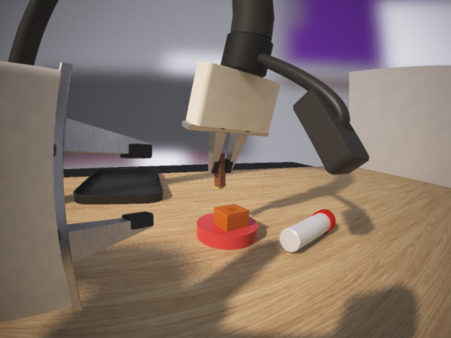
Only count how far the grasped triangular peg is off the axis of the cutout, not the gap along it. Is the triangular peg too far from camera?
Yes

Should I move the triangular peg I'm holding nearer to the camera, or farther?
I should move it nearer.

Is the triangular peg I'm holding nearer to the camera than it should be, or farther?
It's farther than it should be.

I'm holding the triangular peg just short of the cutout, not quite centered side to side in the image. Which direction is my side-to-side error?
Leftward.

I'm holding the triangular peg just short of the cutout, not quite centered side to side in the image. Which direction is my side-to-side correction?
Rightward.

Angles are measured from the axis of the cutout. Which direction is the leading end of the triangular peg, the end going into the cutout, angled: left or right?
right
